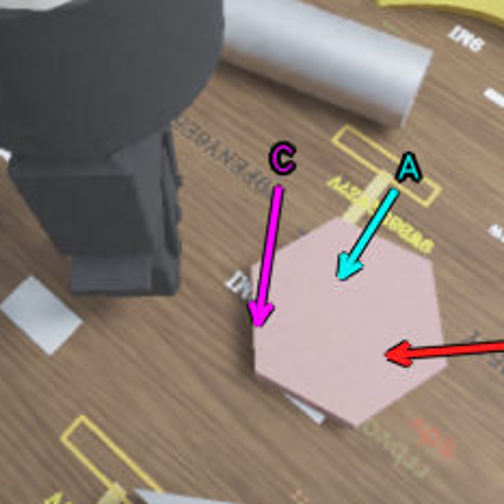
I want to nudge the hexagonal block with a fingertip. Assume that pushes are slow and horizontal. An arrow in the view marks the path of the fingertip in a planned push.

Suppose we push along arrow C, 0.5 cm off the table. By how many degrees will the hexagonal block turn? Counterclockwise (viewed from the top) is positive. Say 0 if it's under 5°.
34
